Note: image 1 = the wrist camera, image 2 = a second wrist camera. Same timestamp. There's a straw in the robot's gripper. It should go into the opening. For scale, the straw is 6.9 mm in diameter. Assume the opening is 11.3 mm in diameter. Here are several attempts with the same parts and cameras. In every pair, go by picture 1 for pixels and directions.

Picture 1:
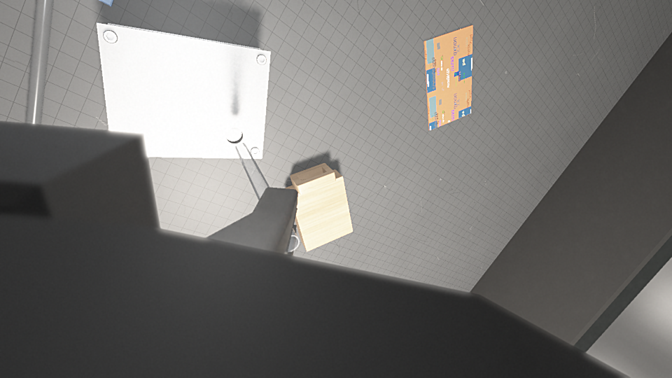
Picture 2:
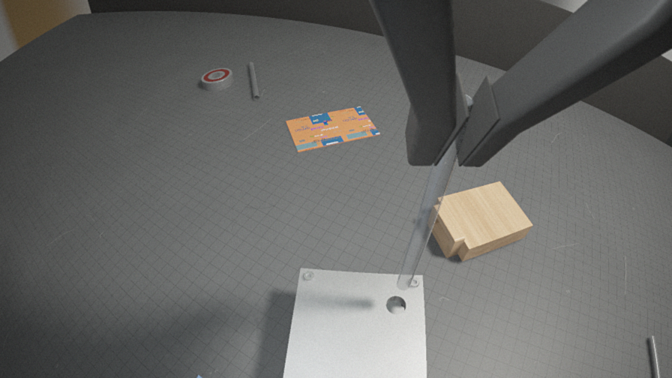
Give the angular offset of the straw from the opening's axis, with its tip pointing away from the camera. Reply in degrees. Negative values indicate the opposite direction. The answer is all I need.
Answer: 0
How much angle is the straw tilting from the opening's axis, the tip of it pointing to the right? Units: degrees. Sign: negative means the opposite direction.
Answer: 0
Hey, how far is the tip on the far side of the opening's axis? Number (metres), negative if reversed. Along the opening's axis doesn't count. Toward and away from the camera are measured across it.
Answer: -0.0002
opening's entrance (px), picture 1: (234, 135)
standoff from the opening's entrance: 0.0253 m

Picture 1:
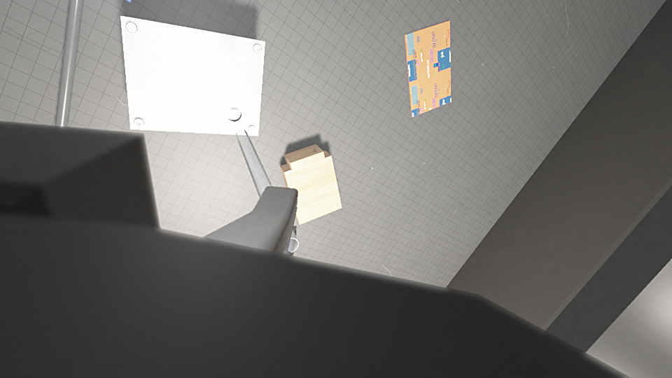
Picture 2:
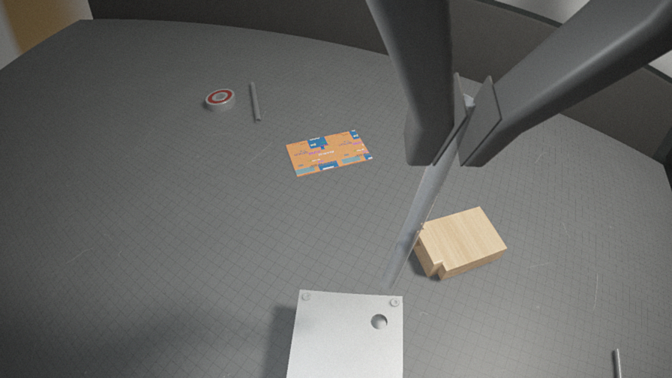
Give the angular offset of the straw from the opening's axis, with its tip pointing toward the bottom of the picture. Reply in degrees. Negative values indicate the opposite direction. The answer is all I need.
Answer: -5
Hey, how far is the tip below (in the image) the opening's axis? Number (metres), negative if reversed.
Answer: -0.0044
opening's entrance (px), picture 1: (234, 114)
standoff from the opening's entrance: 0.0666 m

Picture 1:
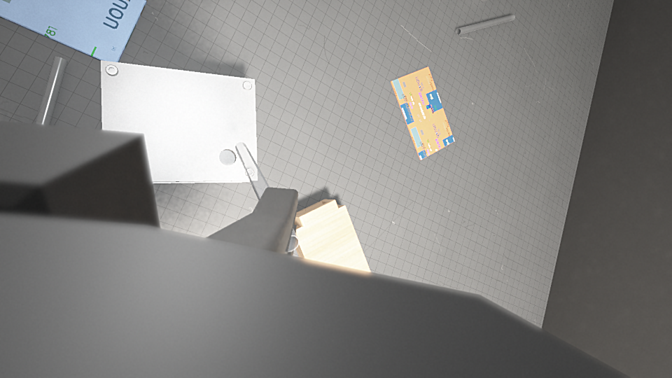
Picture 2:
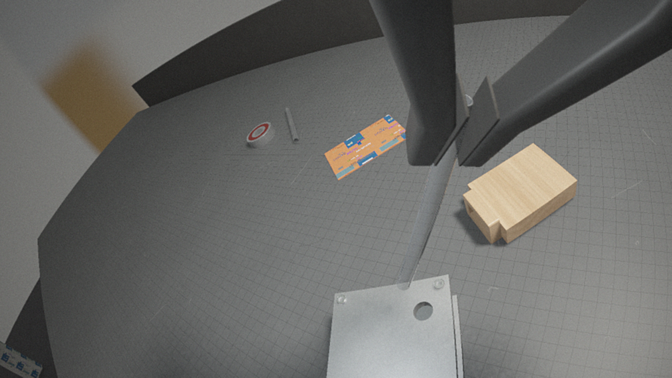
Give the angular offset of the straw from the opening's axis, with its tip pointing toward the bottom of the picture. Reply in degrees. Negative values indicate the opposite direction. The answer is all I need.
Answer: -26
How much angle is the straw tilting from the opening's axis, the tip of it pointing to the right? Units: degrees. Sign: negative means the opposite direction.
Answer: -1
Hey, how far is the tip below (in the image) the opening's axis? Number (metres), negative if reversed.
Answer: -0.0032
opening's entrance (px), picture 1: (227, 157)
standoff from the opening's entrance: 0.0273 m

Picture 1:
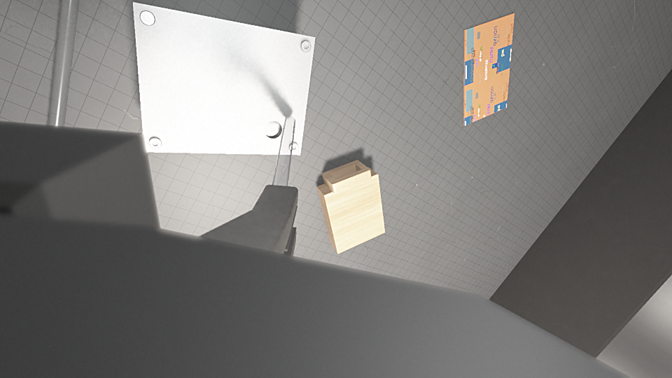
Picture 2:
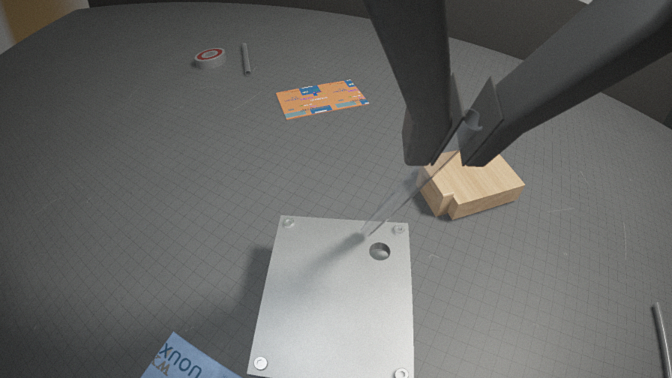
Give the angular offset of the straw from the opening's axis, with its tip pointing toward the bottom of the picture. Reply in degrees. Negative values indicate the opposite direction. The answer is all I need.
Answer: -9
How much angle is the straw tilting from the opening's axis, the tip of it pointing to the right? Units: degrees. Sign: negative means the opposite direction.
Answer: 21
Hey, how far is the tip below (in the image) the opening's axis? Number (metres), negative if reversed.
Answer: -0.0060
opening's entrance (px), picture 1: (273, 129)
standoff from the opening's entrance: 0.0066 m
